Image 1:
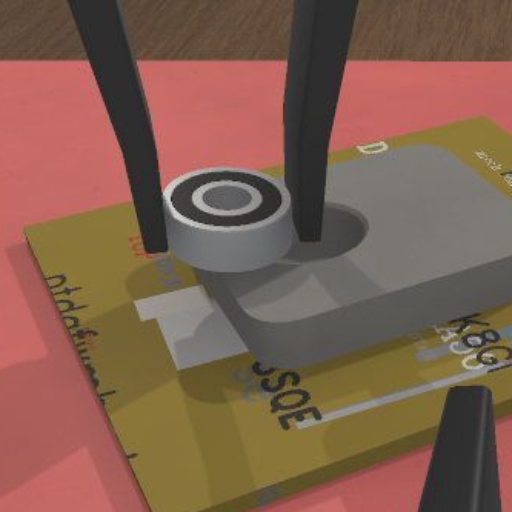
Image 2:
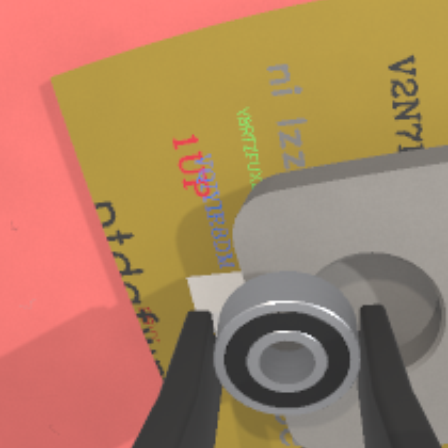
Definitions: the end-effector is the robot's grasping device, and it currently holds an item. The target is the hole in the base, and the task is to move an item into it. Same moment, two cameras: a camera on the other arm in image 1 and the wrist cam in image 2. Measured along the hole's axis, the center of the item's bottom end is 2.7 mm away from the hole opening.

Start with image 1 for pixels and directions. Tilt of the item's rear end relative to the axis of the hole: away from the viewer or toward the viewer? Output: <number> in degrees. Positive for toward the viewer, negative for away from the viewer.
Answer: 5
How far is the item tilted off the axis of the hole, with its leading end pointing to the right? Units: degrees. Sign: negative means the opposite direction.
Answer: -7
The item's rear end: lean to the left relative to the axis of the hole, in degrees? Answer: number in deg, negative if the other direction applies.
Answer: -7
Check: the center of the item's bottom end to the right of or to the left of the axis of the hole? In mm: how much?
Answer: 19 mm left
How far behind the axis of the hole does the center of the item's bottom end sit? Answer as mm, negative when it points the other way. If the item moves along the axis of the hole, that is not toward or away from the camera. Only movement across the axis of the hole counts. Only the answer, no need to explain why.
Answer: -3
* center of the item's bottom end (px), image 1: [229, 237]
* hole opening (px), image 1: [304, 231]
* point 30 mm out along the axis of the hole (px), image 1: [286, 123]
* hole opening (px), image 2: [371, 320]
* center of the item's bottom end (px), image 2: [287, 330]
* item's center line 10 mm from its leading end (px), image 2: [287, 358]
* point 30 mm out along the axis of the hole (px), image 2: [370, 402]
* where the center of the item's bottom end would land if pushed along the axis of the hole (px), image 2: [288, 324]
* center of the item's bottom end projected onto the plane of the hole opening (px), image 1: [231, 246]
